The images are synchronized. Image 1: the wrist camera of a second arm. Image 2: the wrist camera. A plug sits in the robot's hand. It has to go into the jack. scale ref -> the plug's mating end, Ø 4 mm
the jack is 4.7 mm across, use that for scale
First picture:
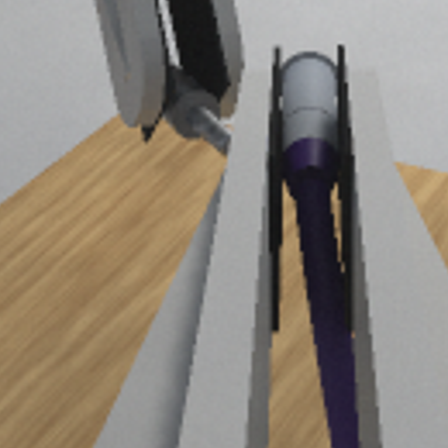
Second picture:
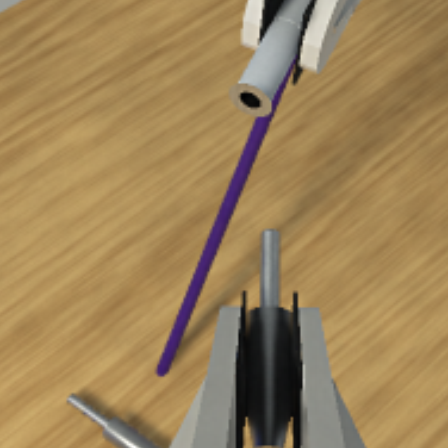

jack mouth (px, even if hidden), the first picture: (309, 81)
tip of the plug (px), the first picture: (231, 147)
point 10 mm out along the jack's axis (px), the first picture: (309, 58)
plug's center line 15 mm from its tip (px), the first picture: (201, 120)
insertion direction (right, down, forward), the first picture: [0.00, 0.28, -0.96]
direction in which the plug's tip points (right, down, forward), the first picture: [0.38, 0.18, -0.91]
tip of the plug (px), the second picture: (270, 231)
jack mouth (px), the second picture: (250, 100)
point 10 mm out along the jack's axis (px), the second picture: (230, 137)
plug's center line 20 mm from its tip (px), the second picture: (269, 323)
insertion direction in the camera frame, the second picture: [0.39, -0.79, 0.47]
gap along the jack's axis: 16.1 mm
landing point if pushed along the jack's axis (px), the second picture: (299, 171)
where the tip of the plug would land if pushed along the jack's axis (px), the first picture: (225, 190)
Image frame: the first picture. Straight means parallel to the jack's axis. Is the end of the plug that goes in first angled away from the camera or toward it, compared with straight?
toward
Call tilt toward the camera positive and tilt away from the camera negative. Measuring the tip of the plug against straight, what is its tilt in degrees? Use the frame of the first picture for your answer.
+6°
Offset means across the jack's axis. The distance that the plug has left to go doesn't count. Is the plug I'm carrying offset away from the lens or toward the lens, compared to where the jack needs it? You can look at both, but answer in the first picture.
It's offset away from the lens.
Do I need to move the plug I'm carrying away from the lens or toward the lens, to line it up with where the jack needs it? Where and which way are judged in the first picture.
I need to move it toward the lens.
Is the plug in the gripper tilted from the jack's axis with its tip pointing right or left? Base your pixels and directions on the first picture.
right
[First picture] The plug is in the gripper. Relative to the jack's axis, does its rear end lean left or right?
left
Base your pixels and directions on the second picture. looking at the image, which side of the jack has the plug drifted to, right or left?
right
